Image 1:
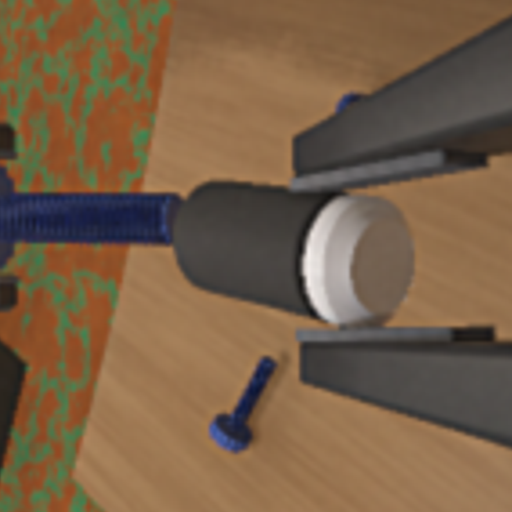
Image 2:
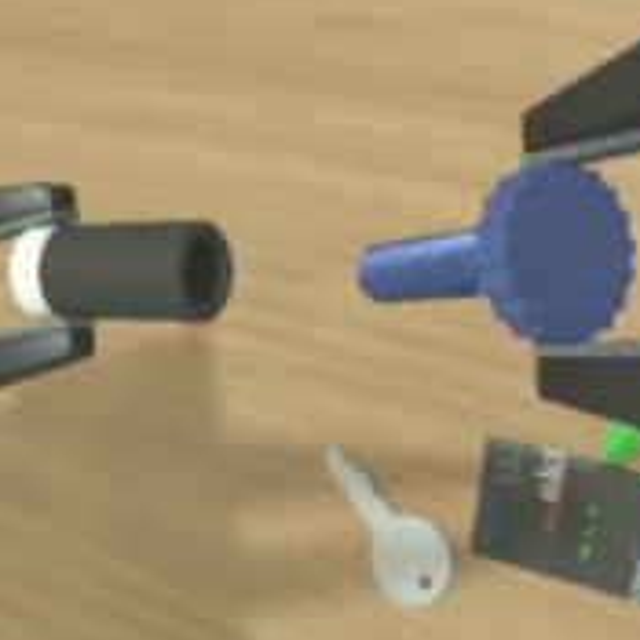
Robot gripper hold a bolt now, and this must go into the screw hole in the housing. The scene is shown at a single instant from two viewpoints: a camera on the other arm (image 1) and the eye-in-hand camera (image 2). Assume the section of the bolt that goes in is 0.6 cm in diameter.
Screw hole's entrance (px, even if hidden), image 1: [215, 235]
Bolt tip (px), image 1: [177, 219]
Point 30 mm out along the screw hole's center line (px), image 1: [72, 211]
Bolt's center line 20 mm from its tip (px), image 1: [30, 217]
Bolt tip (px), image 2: [379, 273]
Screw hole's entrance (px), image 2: [206, 271]
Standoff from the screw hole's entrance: 17 mm
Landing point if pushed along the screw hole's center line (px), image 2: [241, 273]
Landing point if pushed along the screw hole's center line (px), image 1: [267, 234]

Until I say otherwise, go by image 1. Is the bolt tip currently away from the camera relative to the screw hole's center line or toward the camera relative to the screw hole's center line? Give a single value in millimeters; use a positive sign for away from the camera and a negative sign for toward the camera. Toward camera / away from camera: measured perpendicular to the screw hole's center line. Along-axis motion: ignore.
6

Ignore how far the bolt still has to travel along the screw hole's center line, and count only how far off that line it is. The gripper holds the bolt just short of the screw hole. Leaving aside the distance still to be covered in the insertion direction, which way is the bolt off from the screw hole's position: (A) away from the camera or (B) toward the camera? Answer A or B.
A

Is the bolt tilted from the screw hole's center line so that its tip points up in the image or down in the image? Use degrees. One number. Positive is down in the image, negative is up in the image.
-7.1

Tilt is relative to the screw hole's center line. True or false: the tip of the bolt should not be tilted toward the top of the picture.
True

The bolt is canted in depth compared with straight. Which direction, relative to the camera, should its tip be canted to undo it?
Toward the camera

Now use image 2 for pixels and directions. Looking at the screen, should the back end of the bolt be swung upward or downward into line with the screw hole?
downward

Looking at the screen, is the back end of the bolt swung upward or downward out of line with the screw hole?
upward
